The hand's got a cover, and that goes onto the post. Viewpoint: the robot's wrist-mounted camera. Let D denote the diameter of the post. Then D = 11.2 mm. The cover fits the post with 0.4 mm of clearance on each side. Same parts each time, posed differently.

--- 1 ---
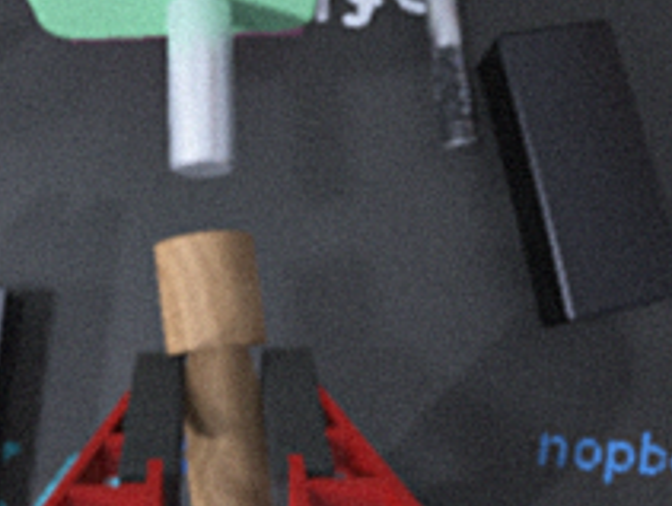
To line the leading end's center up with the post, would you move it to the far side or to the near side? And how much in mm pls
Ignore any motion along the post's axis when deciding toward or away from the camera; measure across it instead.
0.2 mm to the far side

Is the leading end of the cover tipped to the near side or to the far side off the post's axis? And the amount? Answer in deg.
0°
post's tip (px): (203,169)
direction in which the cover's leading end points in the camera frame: [-0.12, -0.97, 0.19]
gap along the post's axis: 12.1 mm

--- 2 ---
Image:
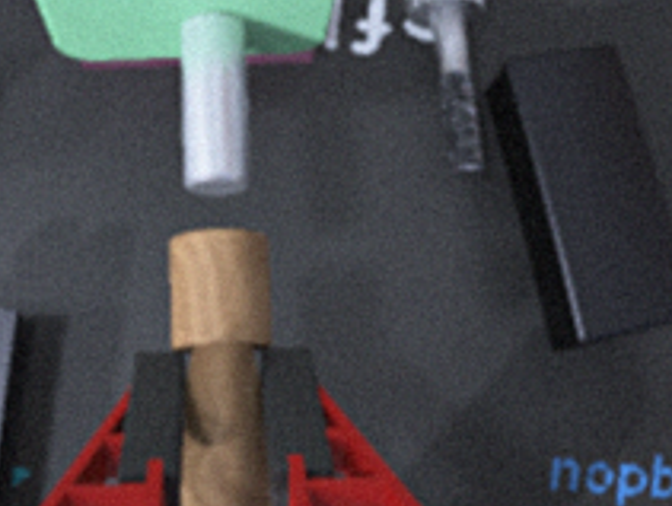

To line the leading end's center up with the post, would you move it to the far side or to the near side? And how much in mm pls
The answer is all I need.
0.0 mm

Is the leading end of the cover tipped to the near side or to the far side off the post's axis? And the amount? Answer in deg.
0°
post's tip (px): (218,187)
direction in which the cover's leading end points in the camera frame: [-0.02, -0.97, 0.24]
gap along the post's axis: 9.1 mm

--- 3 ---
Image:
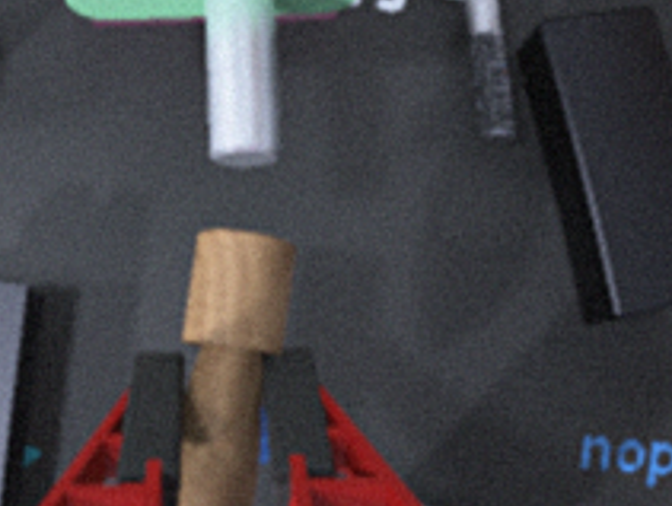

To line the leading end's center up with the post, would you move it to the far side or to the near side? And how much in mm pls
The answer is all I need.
10.3 mm to the near side

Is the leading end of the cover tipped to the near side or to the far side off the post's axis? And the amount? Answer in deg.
1° to the far side
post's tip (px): (246,158)
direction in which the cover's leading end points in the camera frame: [0.15, -0.97, 0.19]
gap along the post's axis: 11.3 mm

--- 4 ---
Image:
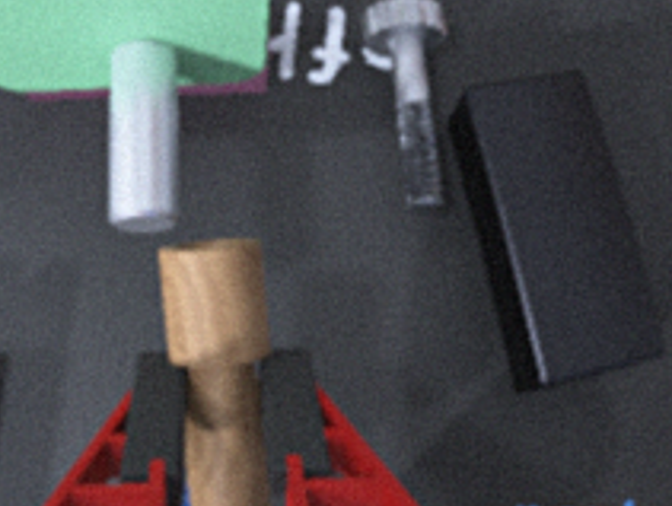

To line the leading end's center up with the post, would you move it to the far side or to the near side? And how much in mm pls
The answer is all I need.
0.4 mm to the far side

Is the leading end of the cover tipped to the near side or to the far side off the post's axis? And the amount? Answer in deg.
20° to the near side
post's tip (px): (144,224)
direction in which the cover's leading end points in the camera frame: [-0.09, -0.99, -0.07]
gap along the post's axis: 3.7 mm

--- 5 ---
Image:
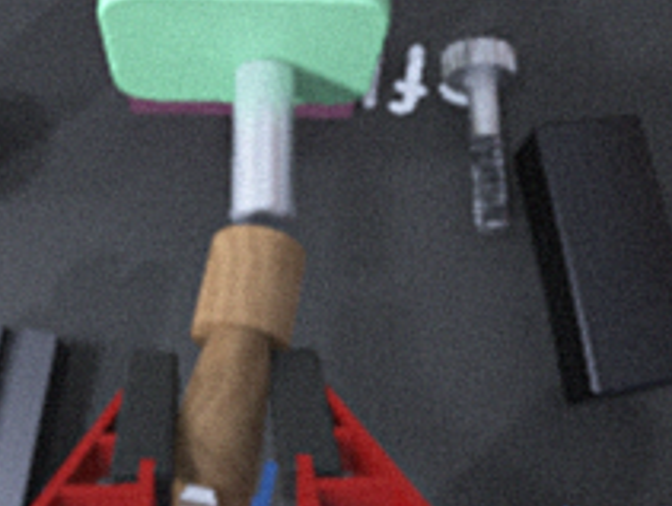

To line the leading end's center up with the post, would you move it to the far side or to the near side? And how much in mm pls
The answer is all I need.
5.0 mm to the far side

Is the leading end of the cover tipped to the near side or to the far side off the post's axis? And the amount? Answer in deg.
12° to the far side
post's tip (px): (262,222)
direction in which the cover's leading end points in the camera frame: [0.21, -0.85, 0.49]
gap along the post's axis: 6.6 mm

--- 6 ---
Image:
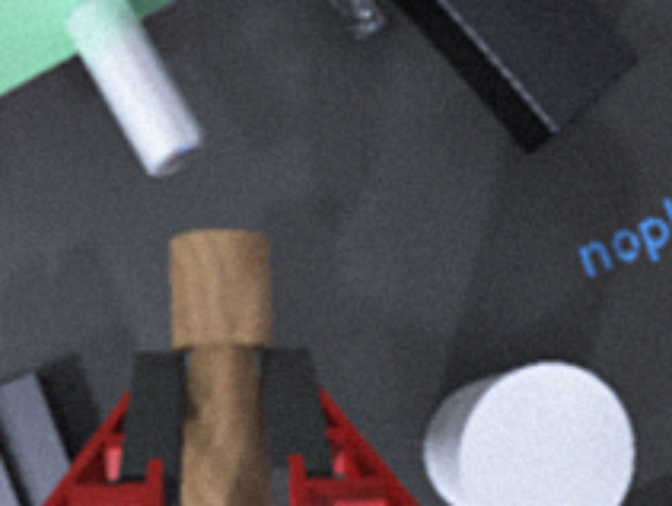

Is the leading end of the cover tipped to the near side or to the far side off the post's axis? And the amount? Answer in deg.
7° to the far side
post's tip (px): (181,160)
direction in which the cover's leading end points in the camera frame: [-0.02, -0.97, 0.24]
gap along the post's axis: 13.2 mm

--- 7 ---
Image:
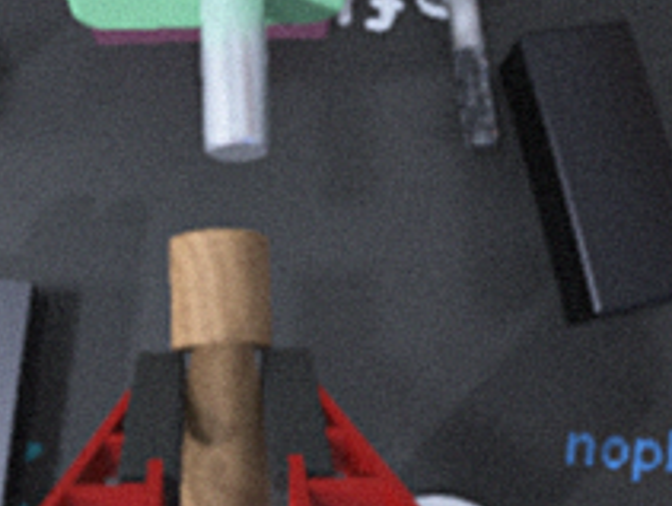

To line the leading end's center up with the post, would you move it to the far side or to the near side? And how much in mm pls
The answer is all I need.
1.7 mm to the near side

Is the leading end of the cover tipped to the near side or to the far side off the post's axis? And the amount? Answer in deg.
0°
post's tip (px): (238,152)
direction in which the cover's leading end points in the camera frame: [-0.02, -0.97, 0.24]
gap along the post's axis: 14.7 mm

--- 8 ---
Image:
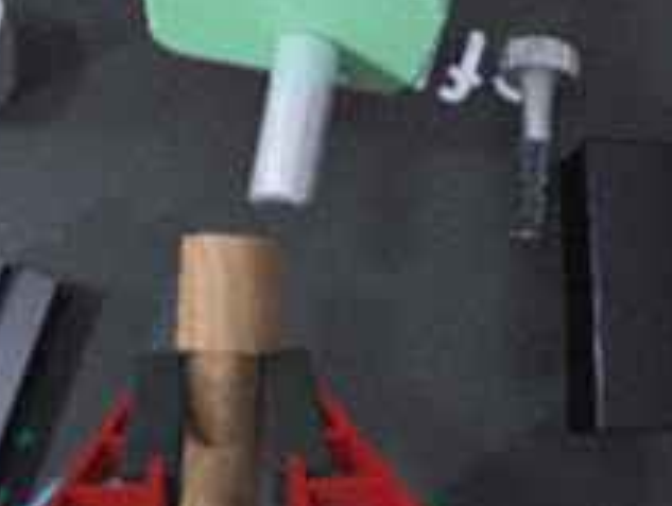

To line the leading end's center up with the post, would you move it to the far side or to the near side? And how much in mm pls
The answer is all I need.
4.2 mm to the far side

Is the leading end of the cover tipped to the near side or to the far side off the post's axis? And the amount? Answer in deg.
7° to the near side
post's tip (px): (280,206)
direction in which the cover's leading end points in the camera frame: [0.06, -0.99, 0.11]
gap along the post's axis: 8.1 mm
